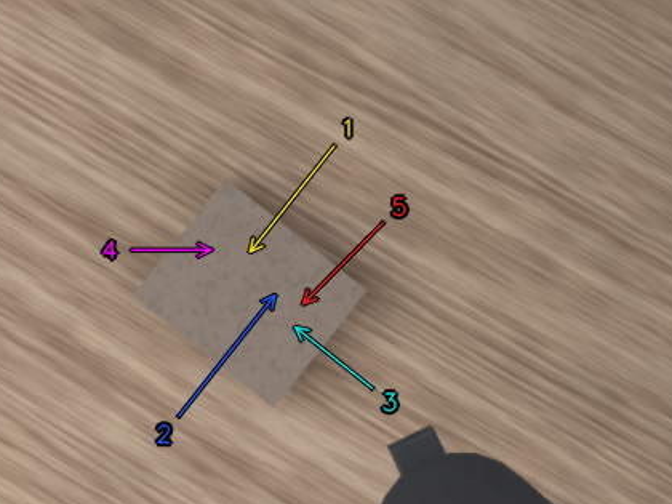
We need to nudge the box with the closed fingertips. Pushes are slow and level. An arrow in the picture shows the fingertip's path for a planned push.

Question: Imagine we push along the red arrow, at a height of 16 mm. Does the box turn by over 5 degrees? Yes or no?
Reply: Yes
